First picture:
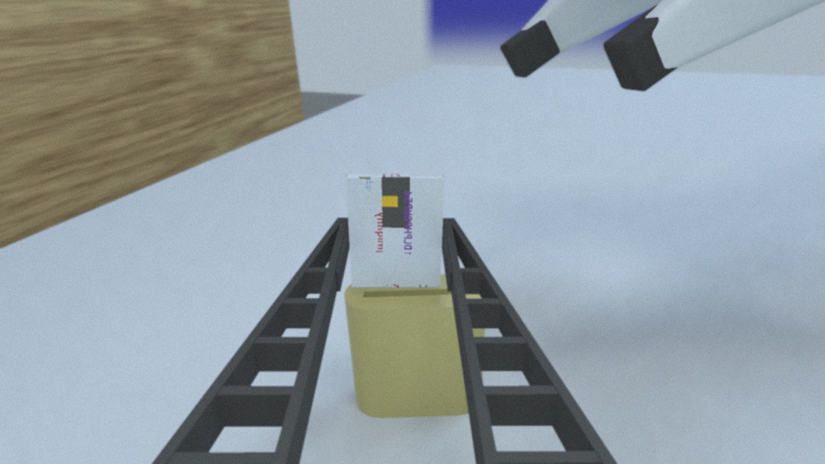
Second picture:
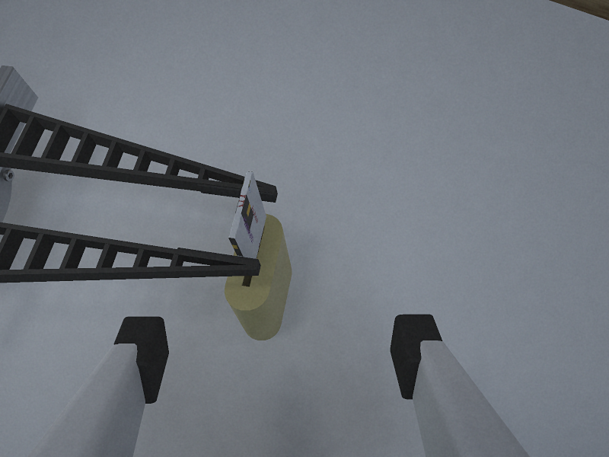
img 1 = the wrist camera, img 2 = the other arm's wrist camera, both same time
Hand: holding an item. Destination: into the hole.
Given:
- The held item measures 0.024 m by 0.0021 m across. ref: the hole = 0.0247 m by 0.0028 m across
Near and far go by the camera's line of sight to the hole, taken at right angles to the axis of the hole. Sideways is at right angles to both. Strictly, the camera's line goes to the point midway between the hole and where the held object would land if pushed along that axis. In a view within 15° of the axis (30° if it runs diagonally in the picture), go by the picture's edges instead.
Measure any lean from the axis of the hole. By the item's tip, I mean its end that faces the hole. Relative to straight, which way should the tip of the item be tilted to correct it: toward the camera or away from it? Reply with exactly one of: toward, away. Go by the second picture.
toward
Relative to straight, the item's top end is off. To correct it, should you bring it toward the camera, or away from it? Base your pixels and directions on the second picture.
away
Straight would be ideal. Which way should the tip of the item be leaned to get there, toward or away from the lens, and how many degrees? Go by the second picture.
Toward the lens, 2°
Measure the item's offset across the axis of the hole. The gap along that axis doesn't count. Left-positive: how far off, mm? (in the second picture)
-2 mm
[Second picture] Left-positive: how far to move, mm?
2 mm
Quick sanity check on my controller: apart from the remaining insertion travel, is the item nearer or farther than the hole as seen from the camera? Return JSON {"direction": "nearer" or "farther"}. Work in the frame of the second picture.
{"direction": "farther"}
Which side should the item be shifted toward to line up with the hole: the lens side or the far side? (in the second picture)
the lens side
